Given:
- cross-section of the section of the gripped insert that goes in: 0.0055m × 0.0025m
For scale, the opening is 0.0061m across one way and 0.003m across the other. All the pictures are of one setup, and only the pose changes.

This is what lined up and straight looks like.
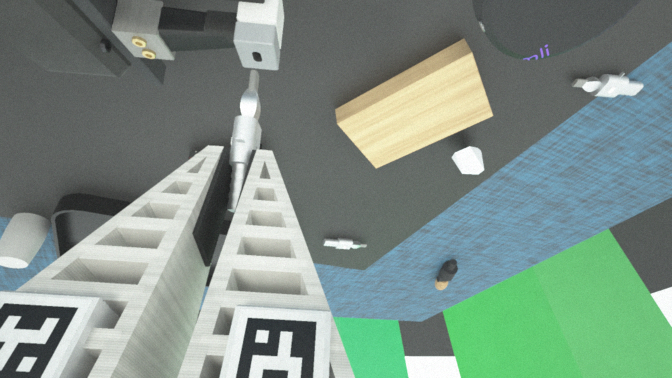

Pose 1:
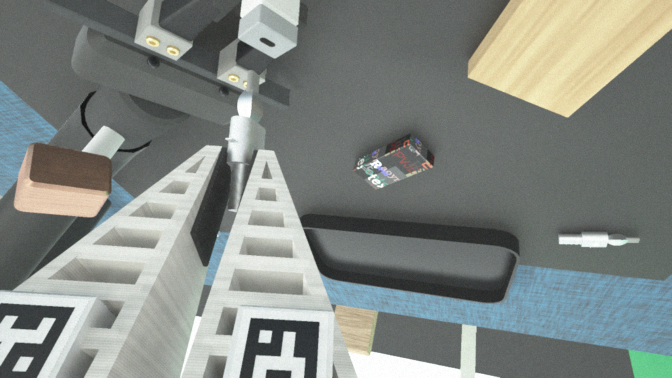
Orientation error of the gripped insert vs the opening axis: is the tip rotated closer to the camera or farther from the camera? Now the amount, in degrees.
0°
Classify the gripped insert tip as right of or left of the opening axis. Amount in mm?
Left, 3.5 mm
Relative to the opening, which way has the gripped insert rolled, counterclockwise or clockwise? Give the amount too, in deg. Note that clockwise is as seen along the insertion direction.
Clockwise, 27°
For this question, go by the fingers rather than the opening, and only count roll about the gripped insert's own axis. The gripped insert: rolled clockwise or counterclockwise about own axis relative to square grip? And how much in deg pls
Counterclockwise, 20°
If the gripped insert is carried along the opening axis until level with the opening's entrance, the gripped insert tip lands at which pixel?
(257, 42)

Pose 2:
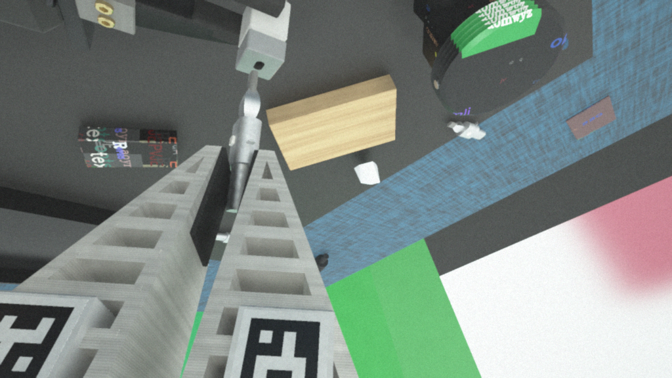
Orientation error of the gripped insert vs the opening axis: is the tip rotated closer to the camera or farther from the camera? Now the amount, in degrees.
0°
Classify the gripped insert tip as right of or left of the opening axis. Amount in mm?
Left, 1.5 mm
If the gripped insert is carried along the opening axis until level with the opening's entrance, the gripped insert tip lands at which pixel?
(254, 62)
